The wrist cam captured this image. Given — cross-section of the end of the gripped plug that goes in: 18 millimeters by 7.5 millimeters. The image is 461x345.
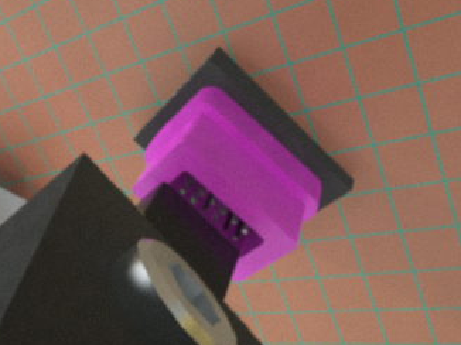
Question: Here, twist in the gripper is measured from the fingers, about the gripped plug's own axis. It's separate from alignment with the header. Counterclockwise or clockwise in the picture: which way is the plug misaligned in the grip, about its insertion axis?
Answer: counterclockwise

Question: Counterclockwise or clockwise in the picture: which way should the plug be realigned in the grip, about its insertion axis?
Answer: clockwise

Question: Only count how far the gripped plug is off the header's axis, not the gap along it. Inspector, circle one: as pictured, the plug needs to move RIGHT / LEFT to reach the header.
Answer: Right

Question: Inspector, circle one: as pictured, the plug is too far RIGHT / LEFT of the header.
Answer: Left

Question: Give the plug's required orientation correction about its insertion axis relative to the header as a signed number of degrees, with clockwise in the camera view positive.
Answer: -2°

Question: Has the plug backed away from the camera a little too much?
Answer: Yes
